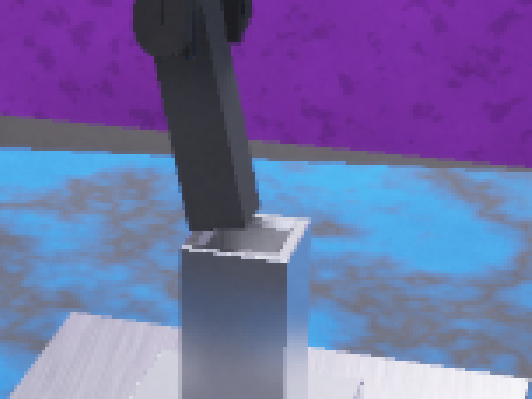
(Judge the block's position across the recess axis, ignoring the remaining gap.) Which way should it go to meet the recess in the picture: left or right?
Right
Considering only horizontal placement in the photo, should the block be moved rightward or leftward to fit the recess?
It should be moved rightward.
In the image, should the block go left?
No
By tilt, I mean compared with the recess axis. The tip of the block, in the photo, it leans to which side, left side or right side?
right
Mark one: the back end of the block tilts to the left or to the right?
left
